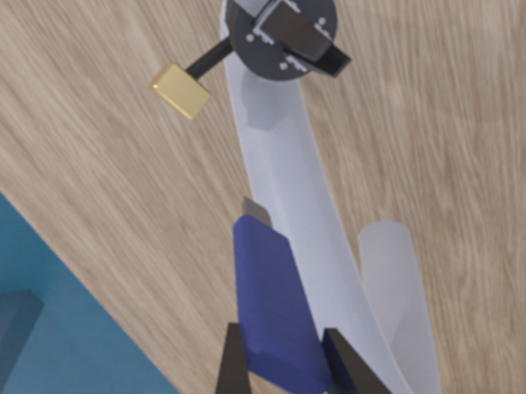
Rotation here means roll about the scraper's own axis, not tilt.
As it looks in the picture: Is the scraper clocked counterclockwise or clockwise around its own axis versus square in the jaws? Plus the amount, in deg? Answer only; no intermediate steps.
28° clockwise
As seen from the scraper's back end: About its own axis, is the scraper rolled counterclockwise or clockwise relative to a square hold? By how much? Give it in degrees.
28° clockwise
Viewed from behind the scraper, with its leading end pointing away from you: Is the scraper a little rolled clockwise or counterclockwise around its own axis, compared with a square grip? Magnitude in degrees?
28° clockwise
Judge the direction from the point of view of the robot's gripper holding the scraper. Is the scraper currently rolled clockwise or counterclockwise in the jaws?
clockwise
